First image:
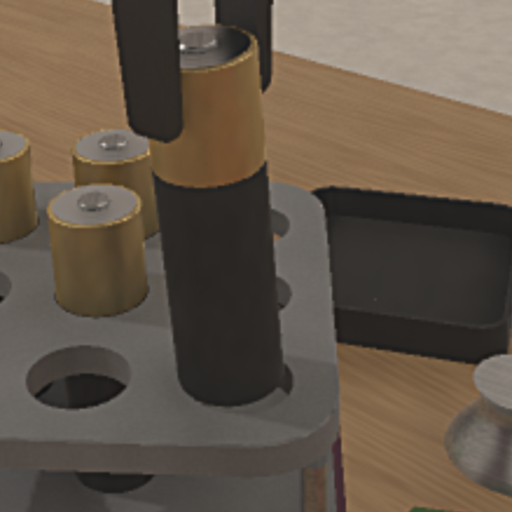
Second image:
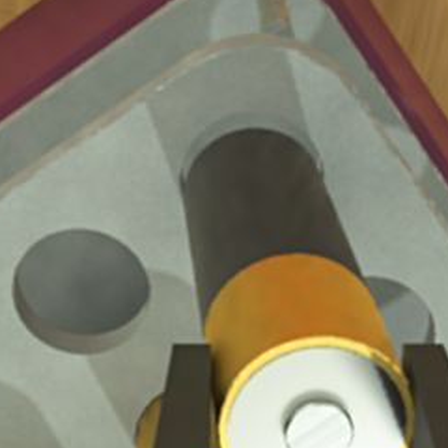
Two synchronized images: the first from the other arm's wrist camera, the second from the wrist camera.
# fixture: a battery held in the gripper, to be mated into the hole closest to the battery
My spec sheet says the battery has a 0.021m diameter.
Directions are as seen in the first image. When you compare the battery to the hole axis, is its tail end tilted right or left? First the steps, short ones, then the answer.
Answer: Tip at (230, 372)
50 mm back along its center line: (207, 148)
If it were straight, that would be at (220, 140)
The difference has a component of 13.0 px left
At about 5.51 px/mm, that's 13.0 / 5.51 = 2.4 mm
Its tail end leans asin(2.4 / 50) = 3° that way, so its tip points right
Final answer: Left

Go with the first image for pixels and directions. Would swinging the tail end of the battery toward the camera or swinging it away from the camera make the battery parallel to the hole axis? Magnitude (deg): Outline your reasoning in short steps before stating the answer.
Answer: Tip at (230, 372)
50 mm back along its center line: (207, 148)
If it were straight, that would be at (220, 140)
The difference has a component of 6.7 px toward the camera
At about 2.24 px/mm, that's 6.7 / 2.24 = 3.0 mm
Its tail end leans asin(3.0 / 50) = 3° that way, so its tip points away from the camera
Final answer: Away, 3 degrees

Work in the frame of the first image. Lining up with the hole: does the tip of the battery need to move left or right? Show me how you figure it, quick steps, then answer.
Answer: Tip at (230, 372), hole at (238, 379)
Gap along the axis ≈ 0.9 mm
Pushed straight in, it lands at (230, 376)
Its miss has a component of 7.7 px left
Scale that way ≈ 5.08 px/mm
Offset = 7.7 / 5.08 = 1.5 mm
Final answer: Right

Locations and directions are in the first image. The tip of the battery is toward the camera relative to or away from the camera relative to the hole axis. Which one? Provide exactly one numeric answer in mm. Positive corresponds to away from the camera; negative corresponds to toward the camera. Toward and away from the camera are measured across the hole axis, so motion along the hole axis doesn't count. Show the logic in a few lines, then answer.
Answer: The first image: tip at (230, 372), hole at (238, 379)
The second image: tip at (252, 194), hole at (252, 180)
Let g be the gap along the axis, d the offset away from the first image's camera, and s the offset to the right in the first image
s ≈ -1.5 mm
In the first image it looks 1.3 mm out along the axis: 0.82 g + 0.58 d = 1.3
In the second image it looks 0.0 mm across the axis (right is positive): -0.82 d - 0.57 s = 0.0
Solving: g = 0.8 mm, d = 1.0 mm
Final answer: 1.0
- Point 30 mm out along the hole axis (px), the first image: (232, 244)
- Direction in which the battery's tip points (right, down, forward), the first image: [0.13, 0.91, 0.38]
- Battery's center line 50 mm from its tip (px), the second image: (294, 343)
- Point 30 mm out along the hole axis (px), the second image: (256, 259)
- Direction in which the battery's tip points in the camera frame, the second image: [-0.08, -0.44, 0.89]
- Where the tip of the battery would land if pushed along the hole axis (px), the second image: (252, 192)

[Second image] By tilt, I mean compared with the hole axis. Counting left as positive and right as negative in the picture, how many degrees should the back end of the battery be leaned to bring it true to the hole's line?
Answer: 4°

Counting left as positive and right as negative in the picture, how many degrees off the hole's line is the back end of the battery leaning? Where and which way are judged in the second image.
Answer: -4°
